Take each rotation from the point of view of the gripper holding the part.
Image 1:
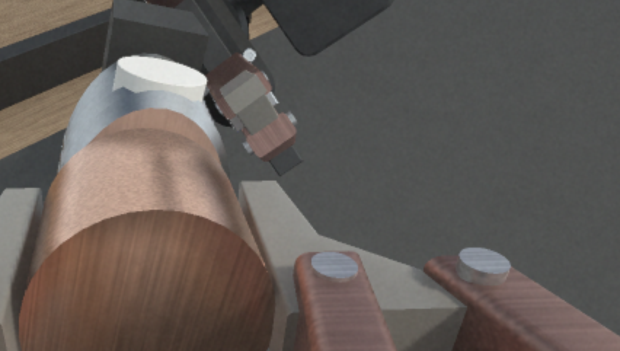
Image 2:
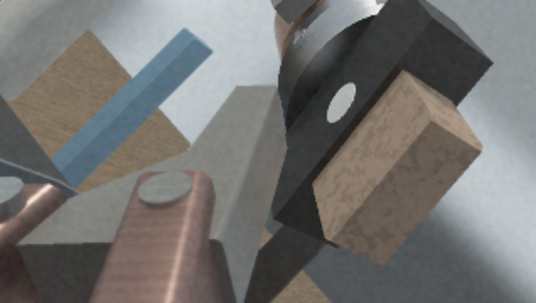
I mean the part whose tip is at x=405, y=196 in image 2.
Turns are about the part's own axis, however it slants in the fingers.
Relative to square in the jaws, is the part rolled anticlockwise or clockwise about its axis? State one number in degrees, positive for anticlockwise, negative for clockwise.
-13
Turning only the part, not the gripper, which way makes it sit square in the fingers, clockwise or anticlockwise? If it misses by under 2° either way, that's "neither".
anticlockwise
